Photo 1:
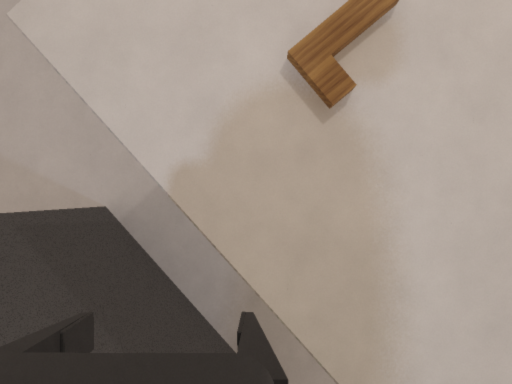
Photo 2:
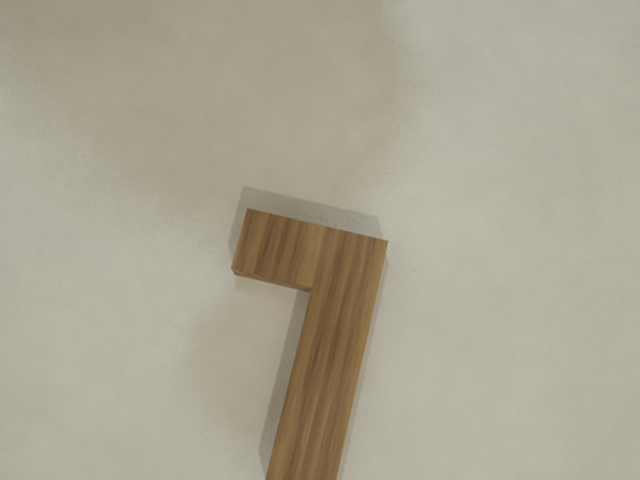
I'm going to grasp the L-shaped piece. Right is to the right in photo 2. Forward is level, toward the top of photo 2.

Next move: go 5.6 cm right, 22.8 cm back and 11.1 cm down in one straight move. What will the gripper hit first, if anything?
Nothing
